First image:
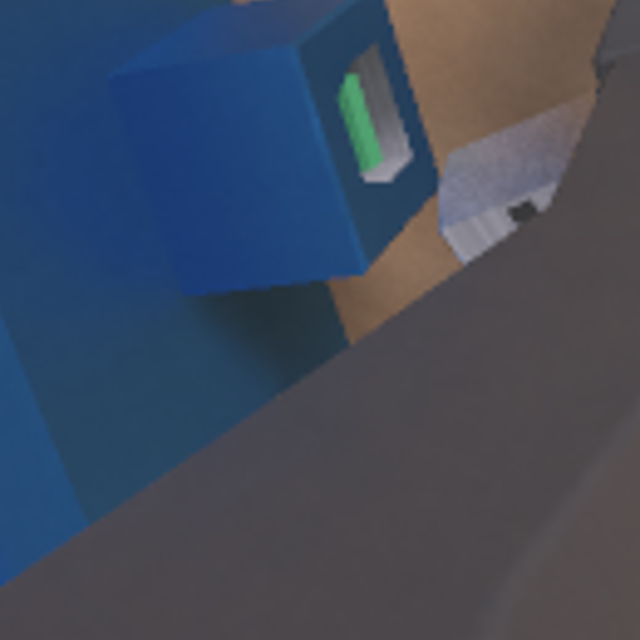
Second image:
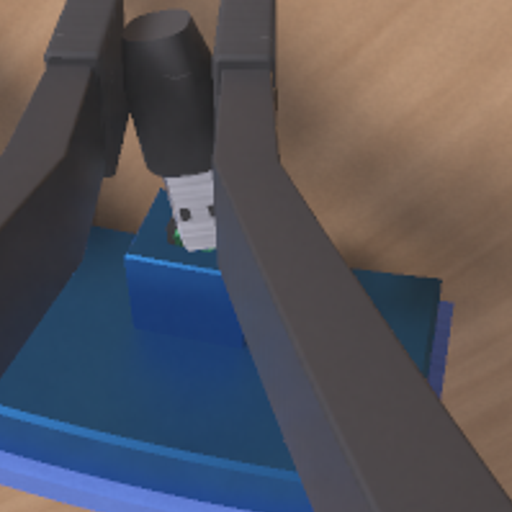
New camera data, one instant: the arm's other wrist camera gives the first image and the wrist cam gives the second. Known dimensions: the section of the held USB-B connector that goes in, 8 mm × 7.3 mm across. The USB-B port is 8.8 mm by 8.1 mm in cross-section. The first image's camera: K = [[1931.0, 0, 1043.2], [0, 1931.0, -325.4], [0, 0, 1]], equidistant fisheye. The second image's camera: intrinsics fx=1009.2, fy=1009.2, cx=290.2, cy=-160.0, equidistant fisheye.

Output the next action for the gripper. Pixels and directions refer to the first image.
Tilt the held USB-B connector's back end 13 degrees down in the image, pivoting on its tip. Turn it 12 degrees clockwise, as seen from its back end. Move the held USB-B connector 8.3 mm up in the image and 7.8 mm farther from the camera. Then push it straight in.

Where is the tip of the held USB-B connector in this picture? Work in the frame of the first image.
[469, 232]

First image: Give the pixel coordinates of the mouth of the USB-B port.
[373, 120]

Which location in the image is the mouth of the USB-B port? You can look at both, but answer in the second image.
[197, 229]

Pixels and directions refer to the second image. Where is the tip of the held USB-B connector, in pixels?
[212, 232]

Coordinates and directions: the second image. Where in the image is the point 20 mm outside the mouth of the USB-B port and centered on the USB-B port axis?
[190, 114]

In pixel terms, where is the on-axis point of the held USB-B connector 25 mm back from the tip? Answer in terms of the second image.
[165, 58]

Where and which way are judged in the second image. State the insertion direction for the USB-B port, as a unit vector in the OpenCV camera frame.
[0.00, 0.94, 0.34]

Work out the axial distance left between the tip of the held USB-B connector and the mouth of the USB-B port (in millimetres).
9.3 mm

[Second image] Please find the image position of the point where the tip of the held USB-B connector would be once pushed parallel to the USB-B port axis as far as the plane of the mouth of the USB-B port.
[215, 284]

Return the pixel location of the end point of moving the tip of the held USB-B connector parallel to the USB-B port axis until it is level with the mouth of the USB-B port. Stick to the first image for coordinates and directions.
[342, 250]

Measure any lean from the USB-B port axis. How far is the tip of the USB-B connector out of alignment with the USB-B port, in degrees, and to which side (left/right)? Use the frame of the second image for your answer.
10 degrees, right

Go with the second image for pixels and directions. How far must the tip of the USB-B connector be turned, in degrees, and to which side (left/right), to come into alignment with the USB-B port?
10 degrees, left
